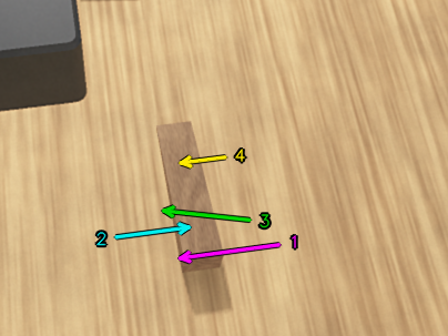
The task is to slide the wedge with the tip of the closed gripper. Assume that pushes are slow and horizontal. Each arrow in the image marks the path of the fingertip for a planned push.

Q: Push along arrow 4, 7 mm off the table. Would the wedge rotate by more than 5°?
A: Yes
